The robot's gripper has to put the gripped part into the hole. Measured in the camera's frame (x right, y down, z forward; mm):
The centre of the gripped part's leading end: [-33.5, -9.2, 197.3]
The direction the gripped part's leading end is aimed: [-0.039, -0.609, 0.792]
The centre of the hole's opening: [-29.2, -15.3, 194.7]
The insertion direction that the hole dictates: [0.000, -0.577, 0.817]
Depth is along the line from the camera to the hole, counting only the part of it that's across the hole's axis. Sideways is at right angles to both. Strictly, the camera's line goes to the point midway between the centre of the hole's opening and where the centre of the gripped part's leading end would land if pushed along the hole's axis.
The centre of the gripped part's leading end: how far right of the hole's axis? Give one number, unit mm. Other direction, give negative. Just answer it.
-2.2

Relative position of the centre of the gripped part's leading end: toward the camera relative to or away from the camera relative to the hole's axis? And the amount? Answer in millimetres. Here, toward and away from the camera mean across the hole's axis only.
Away, 7.4 mm

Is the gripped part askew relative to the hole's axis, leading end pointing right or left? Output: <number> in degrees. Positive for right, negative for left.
-2.8

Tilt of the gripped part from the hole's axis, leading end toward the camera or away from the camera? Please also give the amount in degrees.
Toward, 1.6°
